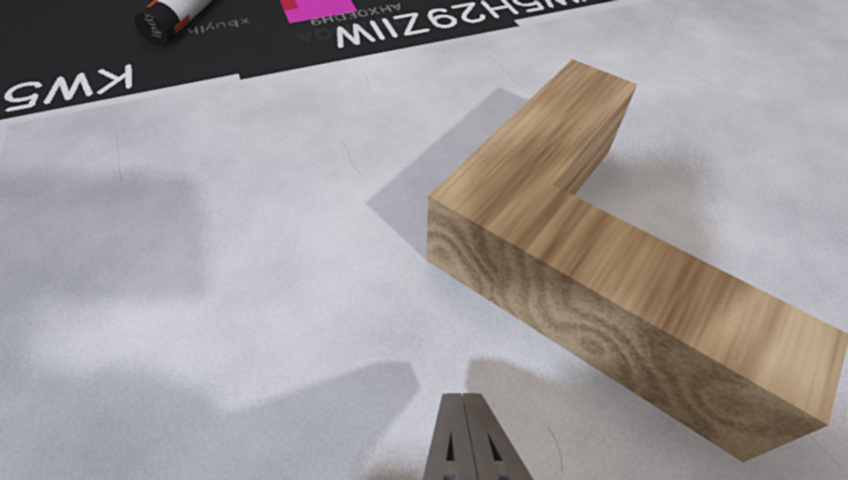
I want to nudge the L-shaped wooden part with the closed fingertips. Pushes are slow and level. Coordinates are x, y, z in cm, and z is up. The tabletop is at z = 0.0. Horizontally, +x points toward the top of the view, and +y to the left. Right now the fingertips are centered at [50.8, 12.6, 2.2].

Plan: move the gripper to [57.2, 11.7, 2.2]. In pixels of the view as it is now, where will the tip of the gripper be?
[479, 195]

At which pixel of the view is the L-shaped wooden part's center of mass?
[578, 229]

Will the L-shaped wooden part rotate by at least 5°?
Yes.

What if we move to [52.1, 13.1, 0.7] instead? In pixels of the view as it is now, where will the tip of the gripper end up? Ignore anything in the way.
[434, 375]

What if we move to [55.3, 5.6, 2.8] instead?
[710, 232]
